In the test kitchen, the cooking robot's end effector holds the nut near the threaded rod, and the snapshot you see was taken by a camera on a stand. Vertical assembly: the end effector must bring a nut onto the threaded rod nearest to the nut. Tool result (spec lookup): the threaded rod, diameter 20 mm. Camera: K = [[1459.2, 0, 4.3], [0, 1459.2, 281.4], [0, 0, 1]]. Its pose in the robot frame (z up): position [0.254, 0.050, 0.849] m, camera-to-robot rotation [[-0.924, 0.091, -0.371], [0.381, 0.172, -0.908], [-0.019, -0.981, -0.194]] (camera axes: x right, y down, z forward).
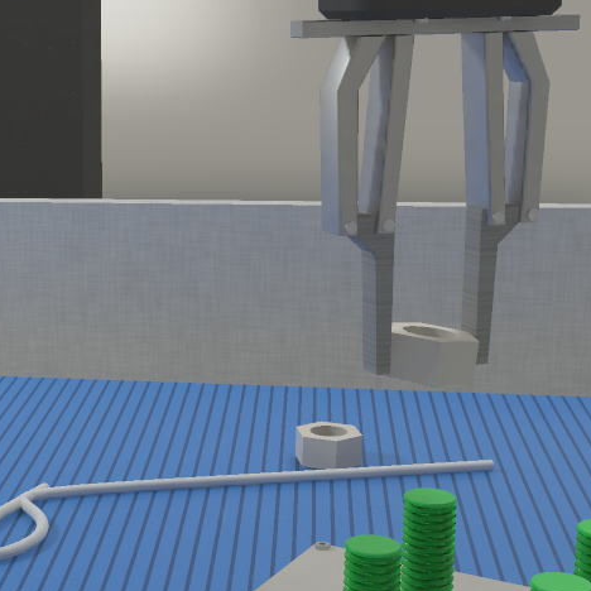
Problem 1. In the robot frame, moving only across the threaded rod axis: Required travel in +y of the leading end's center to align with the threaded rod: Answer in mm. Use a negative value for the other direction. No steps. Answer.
9
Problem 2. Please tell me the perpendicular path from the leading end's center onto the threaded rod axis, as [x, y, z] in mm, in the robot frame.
[2.4, 9.4, 0.0]
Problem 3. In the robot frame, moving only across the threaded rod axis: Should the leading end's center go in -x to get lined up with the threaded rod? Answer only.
no
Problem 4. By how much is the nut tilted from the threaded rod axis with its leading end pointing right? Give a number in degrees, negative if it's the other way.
-5.8
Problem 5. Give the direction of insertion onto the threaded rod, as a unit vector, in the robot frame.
[0.00, 0.00, -1.00]
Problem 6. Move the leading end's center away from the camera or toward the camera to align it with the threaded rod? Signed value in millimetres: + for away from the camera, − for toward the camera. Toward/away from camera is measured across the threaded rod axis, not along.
-9
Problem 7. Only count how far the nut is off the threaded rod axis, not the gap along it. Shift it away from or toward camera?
Toward
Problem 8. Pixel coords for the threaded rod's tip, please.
[430, 495]
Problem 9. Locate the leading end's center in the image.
[423, 375]
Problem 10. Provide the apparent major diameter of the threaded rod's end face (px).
50 px
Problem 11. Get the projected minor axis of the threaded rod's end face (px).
16 px
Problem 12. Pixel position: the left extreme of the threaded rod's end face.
[405, 494]
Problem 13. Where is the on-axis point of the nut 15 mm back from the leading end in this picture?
[429, 337]
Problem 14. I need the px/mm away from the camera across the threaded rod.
0.9
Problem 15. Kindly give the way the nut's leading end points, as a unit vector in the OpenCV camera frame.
[-0.09, 0.98, 0.17]
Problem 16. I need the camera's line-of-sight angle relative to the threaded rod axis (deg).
71.0°
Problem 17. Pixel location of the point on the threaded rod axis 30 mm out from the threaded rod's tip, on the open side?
[433, 419]
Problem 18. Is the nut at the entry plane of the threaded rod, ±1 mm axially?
no
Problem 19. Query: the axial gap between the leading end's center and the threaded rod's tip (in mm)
44 mm
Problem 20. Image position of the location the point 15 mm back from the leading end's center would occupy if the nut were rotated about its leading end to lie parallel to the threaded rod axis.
[425, 337]
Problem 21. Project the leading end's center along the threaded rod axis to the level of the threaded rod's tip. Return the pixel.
[419, 487]
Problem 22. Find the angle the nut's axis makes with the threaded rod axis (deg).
6.5°
